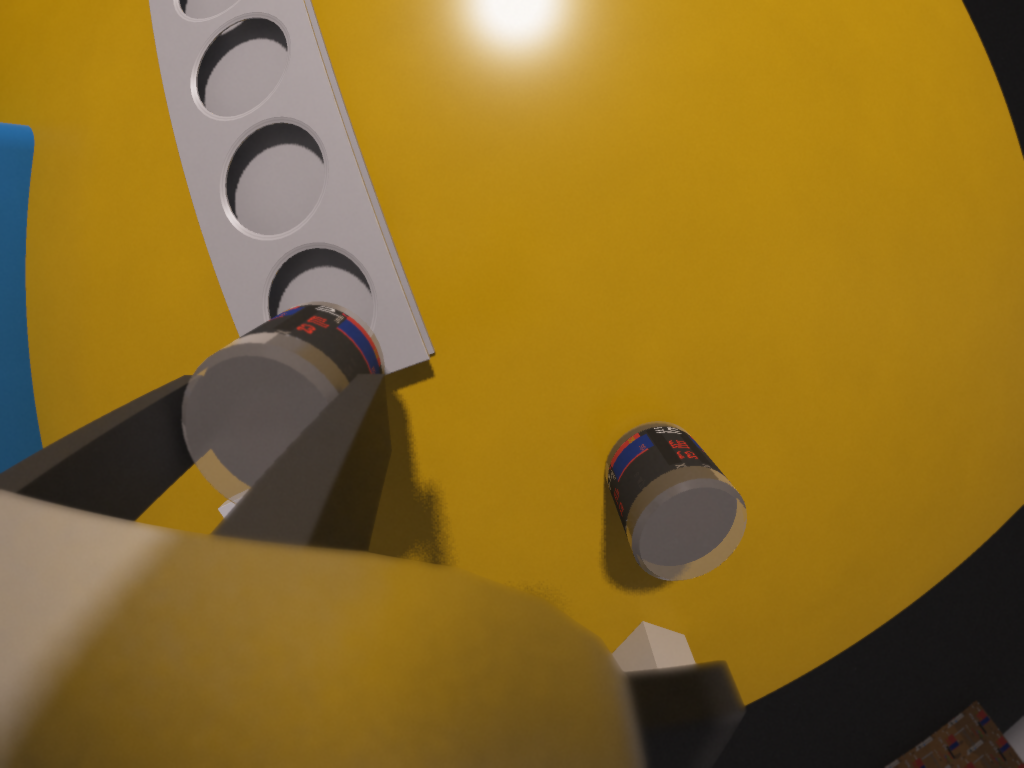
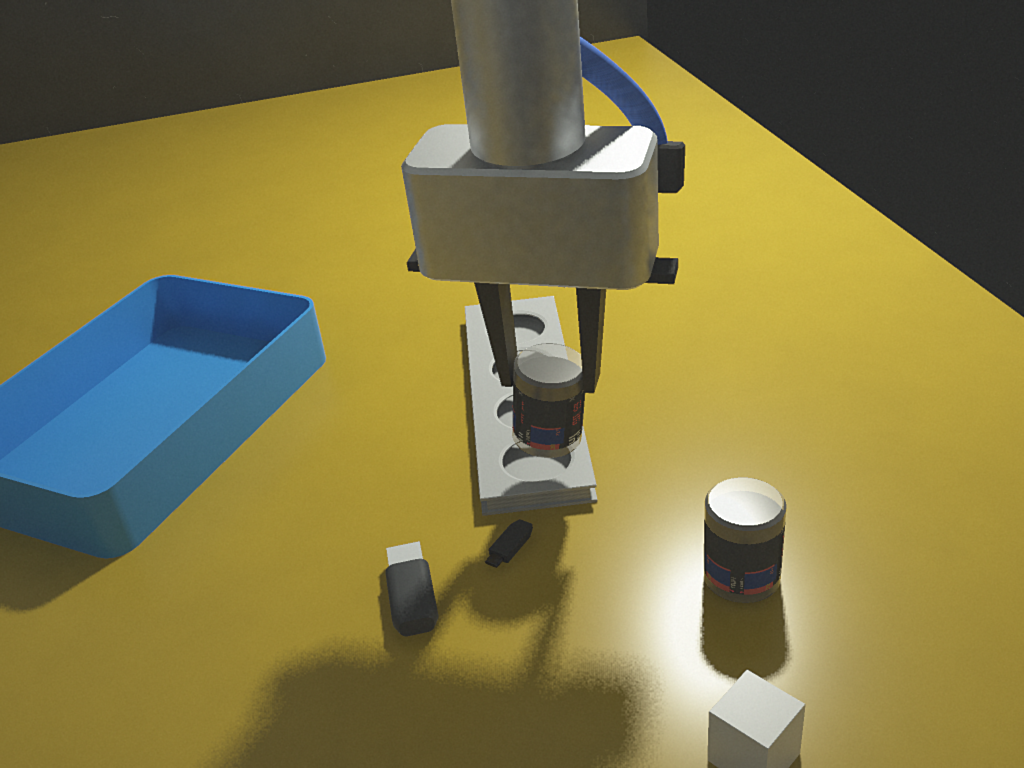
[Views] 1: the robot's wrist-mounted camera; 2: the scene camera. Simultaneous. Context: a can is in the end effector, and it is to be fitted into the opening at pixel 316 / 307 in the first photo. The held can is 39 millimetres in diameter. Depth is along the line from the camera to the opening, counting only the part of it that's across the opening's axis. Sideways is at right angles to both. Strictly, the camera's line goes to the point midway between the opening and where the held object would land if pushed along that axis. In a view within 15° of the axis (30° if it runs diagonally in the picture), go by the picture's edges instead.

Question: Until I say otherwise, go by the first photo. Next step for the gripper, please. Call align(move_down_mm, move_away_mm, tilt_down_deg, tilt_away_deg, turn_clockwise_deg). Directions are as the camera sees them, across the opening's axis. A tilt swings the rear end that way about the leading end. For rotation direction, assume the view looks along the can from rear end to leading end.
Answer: align(-17.5, 5.0, -5, 6, 0)
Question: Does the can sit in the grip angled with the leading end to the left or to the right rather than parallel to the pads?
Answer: left
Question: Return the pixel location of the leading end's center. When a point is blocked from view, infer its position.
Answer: (321, 365)
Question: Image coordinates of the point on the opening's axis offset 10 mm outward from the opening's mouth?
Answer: (305, 311)
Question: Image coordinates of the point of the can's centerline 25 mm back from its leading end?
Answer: (297, 394)
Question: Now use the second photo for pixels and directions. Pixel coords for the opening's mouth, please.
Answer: (536, 457)
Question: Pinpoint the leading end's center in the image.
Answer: (546, 436)
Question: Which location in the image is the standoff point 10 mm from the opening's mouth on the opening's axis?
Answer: (535, 443)
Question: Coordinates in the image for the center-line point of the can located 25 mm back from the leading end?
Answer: (548, 402)
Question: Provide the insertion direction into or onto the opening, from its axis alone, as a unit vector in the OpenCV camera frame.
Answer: [0.09, 0.82, 0.56]
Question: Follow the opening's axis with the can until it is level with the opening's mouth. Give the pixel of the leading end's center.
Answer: (550, 474)
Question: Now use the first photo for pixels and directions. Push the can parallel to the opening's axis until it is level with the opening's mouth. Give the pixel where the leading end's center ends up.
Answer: (350, 346)
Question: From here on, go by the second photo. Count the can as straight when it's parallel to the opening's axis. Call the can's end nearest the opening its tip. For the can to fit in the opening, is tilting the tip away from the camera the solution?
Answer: No
